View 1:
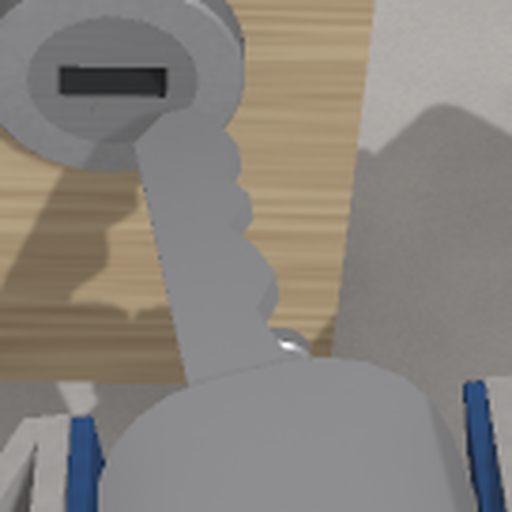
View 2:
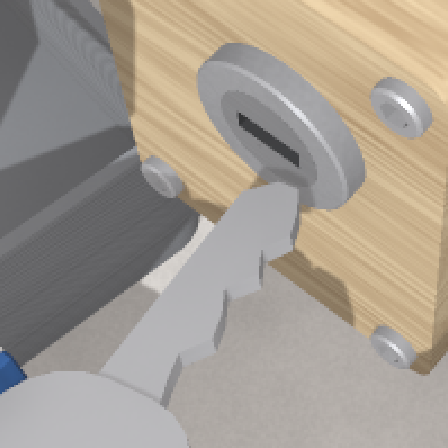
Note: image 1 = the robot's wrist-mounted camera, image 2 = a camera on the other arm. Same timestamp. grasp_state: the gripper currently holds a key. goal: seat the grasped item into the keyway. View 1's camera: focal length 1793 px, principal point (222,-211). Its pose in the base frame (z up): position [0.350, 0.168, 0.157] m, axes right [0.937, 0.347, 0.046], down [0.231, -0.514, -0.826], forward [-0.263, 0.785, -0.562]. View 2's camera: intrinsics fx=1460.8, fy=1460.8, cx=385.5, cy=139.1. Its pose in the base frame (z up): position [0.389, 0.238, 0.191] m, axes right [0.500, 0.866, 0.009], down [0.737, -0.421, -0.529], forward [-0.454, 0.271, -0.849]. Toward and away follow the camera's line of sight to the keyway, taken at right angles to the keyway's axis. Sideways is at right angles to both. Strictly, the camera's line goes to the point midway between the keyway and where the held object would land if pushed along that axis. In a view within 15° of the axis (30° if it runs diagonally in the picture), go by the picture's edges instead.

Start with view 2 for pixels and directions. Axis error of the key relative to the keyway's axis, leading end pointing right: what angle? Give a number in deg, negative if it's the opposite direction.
-5.4

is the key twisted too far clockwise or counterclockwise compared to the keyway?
counterclockwise

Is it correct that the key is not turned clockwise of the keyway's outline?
Yes

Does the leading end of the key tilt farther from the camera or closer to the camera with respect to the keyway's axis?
farther

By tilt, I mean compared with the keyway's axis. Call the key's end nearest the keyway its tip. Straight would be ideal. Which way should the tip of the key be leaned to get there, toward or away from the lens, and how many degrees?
Toward the lens, 10.3°
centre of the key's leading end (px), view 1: (180,122)
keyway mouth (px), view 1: (112,81)
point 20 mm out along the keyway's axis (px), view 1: (104,265)
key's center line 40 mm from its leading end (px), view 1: (281,501)
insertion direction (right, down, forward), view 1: [-0.02, -0.56, 0.83]
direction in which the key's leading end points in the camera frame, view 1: [-0.18, -0.45, 0.87]
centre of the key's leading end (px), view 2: (290,192)
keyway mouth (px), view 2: (268,139)
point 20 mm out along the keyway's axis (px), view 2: (147,261)
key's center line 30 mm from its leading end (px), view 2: (134,396)
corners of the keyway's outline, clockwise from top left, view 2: (237,110), (299,153), (300,168), (239,125)
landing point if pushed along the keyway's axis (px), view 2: (308,173)
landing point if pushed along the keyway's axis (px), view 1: (180,95)

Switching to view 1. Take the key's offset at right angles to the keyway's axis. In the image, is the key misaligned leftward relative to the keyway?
No

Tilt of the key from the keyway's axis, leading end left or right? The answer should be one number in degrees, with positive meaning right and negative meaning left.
-9.1

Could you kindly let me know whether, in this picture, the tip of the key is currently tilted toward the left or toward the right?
The tip is tilted toward the left.
